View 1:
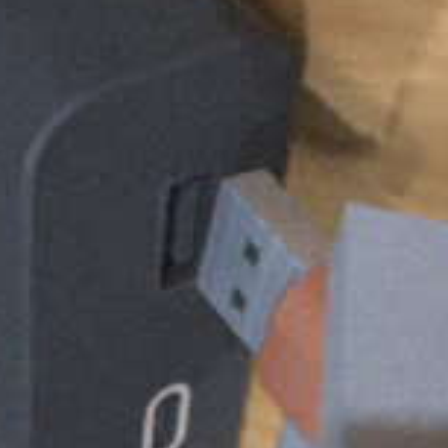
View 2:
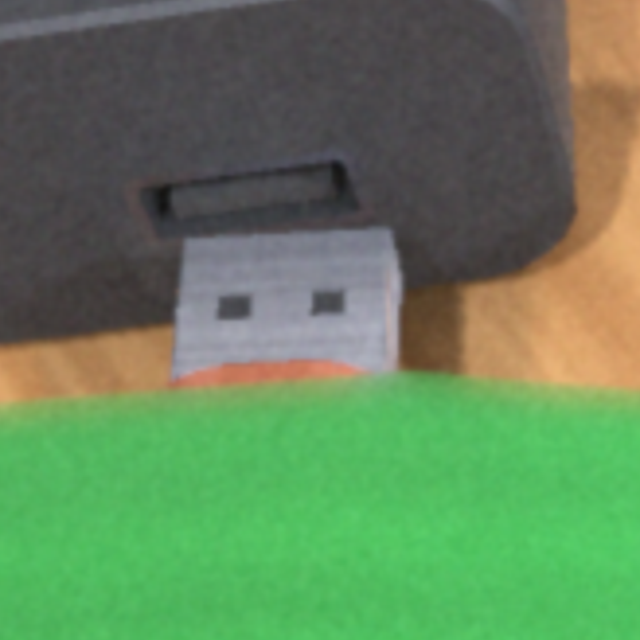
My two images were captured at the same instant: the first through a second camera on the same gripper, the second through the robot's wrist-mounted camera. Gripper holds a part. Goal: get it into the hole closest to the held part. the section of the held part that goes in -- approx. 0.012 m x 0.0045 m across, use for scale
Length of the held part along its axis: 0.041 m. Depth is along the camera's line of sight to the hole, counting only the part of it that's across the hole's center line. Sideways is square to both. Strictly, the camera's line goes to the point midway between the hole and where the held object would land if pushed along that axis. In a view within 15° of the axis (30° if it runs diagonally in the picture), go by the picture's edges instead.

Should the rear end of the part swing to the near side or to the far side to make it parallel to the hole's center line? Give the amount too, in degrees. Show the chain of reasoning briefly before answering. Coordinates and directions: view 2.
If it were straight, the part would be seen about 50° from end-on
It's seen about 48° from end-on
Its rear end leans 50 - 48 = 2° to the near side, so its tip points to the far side
=> far side, 2 degrees

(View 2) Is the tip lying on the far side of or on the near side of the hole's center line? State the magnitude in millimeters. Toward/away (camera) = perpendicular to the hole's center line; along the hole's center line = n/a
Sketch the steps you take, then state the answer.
View 2: tip at [292, 256], hole at [249, 199]
View 1: tip at [228, 227], hole at [186, 231]
Let g be the gap along the axis, d the offset away from view 2's camera, and s the offset to the right in view 2
s ≈ 2.6 mm
In view 2 it looks 3.1 mm out along the axis: 0.75 g + 0.66 d - 0.01 s = 3.1
In view 1 it looks 2.8 mm across the axis (right is positive): 0.63 d + 0.78 s = 2.8
Solving: g = 3.1 mm, d = 1.2 mm
=> far side, 1.2 mm

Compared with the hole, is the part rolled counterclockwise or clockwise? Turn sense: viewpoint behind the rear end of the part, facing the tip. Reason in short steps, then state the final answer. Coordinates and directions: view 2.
Across its tip, its midline runs from [189, 262] to [396, 251]
Matched to the hole, that would run from [192, 269] to [394, 244]
So it's rolled about 6° clockwise
=> clockwise
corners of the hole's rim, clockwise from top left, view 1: [168, 186], [215, 167], [202, 272], [158, 291]
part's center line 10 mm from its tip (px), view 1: [296, 303]
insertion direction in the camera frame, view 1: [-0.64, -0.65, 0.42]
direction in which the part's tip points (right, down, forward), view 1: [-0.60, -0.68, 0.43]
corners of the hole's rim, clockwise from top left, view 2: [135, 187], [343, 158], [362, 211], [159, 240]
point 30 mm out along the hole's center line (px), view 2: [232, 635]
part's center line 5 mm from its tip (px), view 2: [288, 321]
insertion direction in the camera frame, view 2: [-0.07, -0.82, 0.57]
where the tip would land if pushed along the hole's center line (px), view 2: [294, 216]
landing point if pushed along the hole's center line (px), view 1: [206, 205]
